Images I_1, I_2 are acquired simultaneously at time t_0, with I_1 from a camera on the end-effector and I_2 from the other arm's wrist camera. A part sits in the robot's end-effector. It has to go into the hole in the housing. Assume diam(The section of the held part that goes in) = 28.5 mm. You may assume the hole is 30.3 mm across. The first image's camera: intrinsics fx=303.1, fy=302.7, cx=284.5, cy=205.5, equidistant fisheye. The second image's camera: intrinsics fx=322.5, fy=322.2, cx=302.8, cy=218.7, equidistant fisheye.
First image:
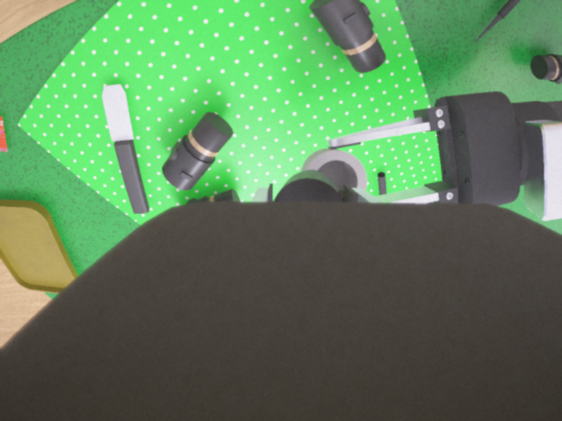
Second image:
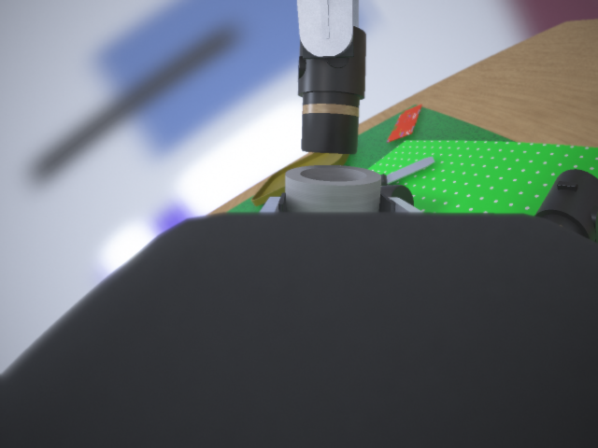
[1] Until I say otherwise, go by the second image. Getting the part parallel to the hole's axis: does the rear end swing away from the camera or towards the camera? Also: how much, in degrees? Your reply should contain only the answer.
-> 7° towards
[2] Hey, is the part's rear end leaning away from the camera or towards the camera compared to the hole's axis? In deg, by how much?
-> 7° away
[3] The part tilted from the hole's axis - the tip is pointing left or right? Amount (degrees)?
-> 1° left
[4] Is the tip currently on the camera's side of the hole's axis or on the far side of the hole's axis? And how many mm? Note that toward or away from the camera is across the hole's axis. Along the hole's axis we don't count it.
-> 17.7 mm to the far side
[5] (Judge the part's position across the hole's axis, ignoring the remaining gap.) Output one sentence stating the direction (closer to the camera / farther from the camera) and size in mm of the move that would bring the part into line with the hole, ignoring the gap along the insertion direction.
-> Move it 17.7 mm closer to the camera.
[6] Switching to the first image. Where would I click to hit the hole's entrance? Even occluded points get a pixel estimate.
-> (336, 182)
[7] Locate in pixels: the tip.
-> (311, 191)
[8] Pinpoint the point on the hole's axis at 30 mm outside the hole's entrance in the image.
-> (345, 190)
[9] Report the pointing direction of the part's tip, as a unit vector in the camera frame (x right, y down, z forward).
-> [0.11, -0.22, 0.97]
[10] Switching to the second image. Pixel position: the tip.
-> (328, 152)
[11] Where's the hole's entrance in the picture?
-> (333, 173)
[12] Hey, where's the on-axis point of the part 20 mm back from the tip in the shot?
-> (330, 113)
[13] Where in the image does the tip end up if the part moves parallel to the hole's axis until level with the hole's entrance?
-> (328, 166)
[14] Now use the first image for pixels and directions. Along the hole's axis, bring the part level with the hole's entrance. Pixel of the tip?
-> (310, 189)
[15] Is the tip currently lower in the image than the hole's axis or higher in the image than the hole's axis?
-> Lower
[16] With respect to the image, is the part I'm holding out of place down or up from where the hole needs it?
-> down
